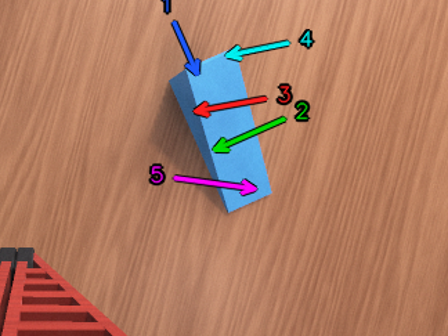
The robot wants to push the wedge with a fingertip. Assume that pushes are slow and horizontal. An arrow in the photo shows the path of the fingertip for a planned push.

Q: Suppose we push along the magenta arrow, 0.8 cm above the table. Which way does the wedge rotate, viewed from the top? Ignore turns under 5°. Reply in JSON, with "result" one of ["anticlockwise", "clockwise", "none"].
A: {"result": "anticlockwise"}
